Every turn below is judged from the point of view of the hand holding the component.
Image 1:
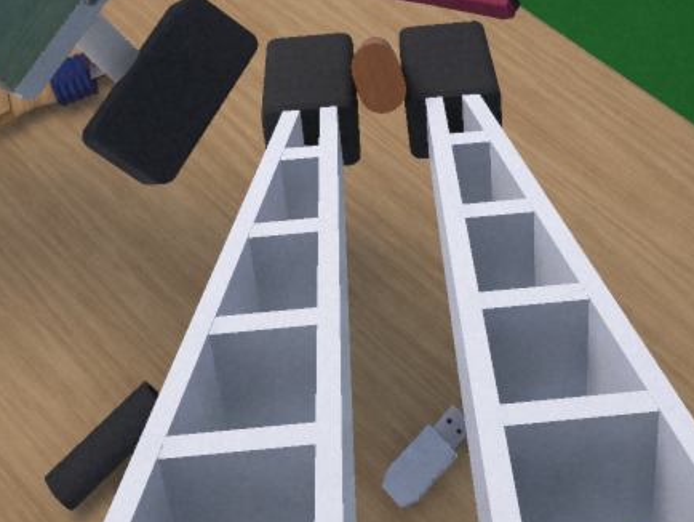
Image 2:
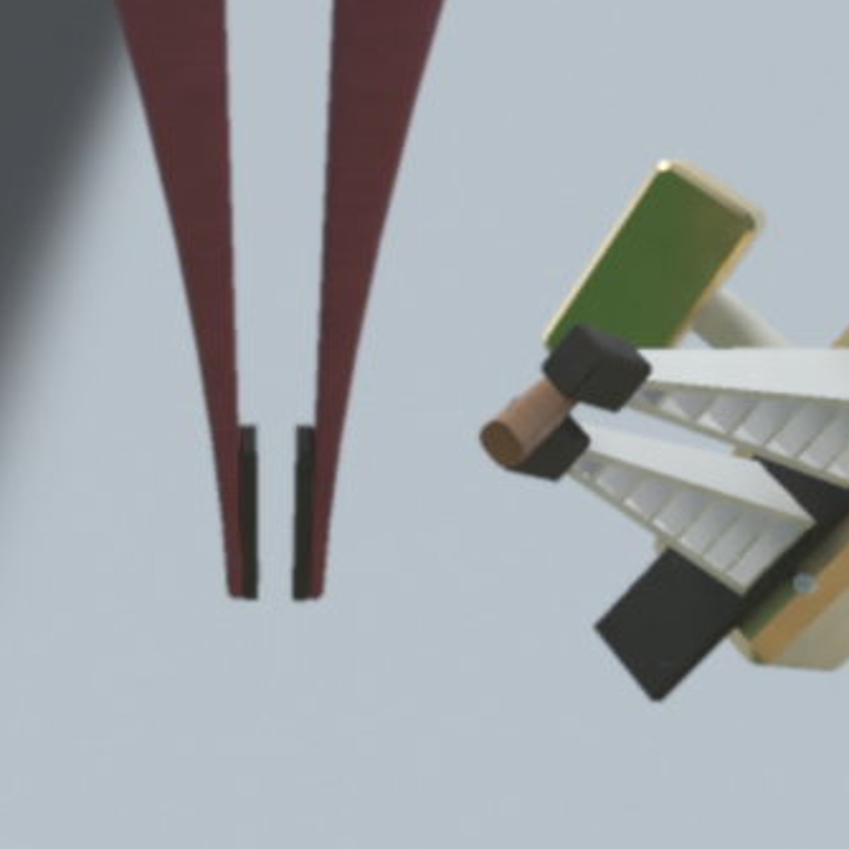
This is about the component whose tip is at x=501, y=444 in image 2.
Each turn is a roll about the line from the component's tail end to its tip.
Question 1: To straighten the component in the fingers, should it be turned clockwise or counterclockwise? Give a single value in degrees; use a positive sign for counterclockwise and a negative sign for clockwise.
-12.5
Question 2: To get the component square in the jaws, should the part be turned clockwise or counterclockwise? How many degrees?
12.5 deg clockwise
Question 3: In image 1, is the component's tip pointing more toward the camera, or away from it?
Away
